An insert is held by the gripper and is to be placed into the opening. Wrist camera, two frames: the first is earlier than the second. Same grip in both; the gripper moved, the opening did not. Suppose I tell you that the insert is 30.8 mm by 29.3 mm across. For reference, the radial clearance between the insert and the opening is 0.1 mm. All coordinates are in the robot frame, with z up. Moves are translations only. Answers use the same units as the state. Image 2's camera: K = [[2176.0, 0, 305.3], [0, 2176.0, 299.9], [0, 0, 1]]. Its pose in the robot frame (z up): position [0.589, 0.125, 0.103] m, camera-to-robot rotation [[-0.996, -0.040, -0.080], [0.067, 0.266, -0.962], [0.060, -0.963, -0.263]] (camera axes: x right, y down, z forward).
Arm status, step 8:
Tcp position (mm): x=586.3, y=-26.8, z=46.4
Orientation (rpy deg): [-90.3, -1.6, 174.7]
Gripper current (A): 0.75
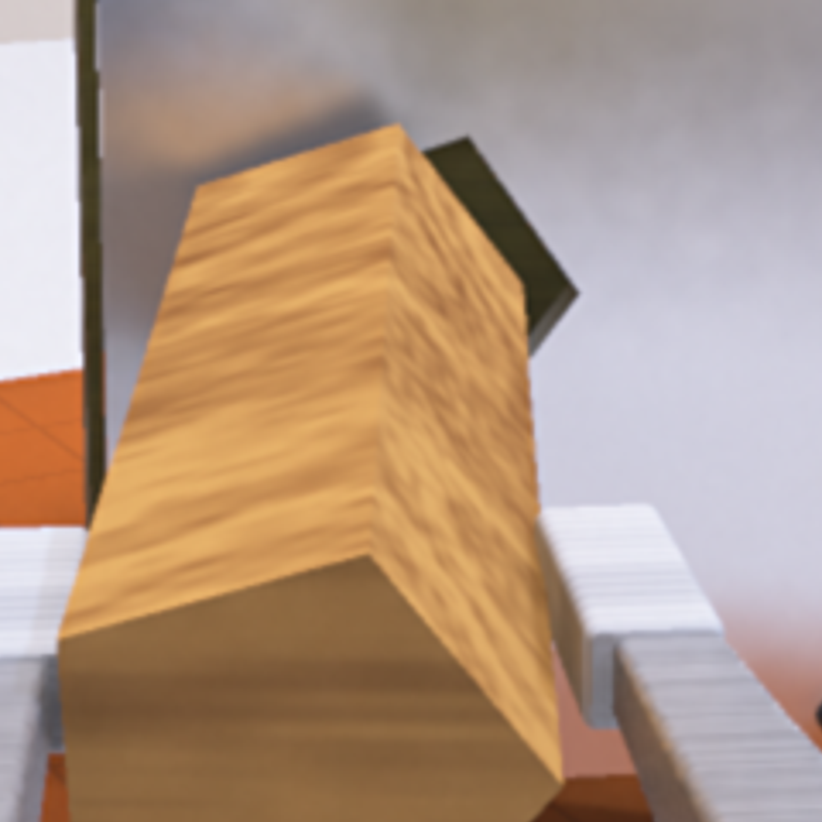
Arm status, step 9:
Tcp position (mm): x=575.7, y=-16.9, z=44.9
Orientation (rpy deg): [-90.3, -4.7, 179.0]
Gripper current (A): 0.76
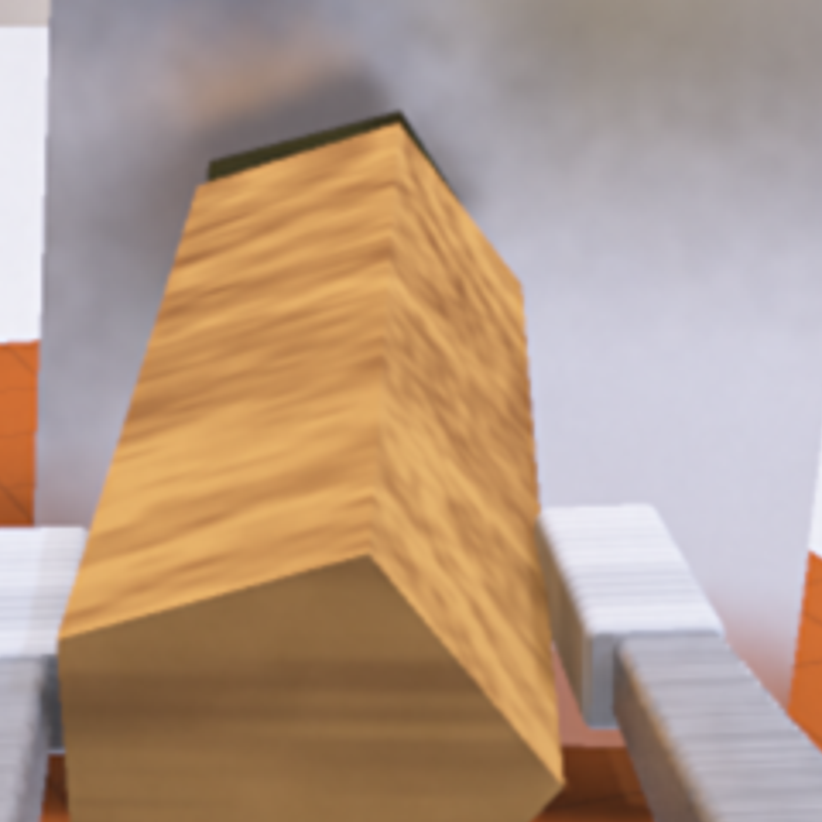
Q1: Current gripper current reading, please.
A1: 0.76 A

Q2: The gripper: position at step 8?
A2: x=586.3, y=-26.8, z=46.4

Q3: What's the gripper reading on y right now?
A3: -16.9 mm

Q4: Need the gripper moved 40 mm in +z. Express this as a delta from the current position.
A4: x=0.0, y=0.0, z=40.0
